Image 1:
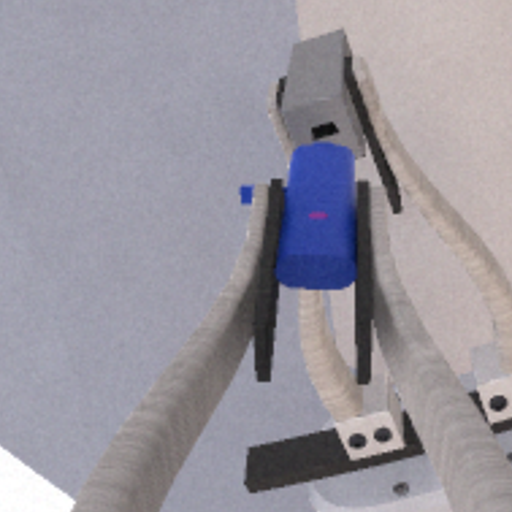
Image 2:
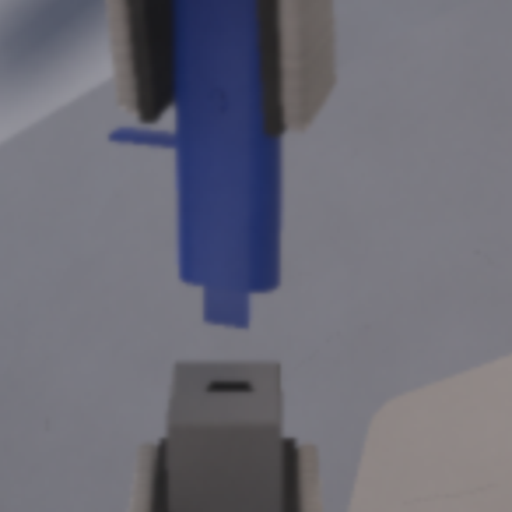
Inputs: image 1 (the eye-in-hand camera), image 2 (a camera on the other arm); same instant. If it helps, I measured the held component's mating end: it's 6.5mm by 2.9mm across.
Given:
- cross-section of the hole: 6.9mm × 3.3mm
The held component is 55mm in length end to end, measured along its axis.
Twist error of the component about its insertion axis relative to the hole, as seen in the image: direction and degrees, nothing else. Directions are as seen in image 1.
clockwise 19°

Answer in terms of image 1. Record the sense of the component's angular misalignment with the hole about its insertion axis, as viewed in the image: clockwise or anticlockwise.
clockwise

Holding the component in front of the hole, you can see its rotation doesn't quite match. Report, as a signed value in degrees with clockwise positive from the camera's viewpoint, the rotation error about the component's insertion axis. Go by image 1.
+19 degrees
